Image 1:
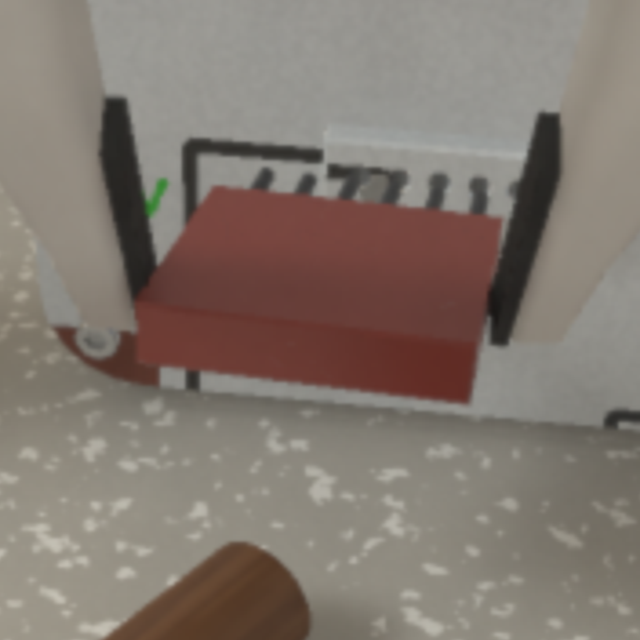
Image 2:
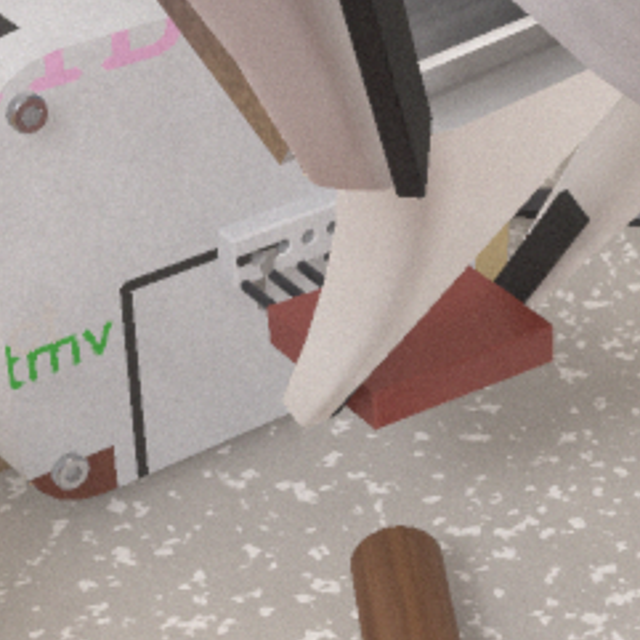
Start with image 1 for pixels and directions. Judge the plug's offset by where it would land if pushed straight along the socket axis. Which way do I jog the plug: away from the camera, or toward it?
away
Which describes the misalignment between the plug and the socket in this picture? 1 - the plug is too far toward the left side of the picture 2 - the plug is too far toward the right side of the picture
1
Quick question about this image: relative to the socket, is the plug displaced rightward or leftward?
It's displaced leftward.
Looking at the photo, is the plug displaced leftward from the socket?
Yes
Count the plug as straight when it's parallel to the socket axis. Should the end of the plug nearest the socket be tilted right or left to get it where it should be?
left
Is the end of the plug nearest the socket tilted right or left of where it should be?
right
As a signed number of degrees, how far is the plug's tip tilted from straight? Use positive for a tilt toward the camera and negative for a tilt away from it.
-4°
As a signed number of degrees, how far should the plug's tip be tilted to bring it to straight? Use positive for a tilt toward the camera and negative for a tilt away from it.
+4°
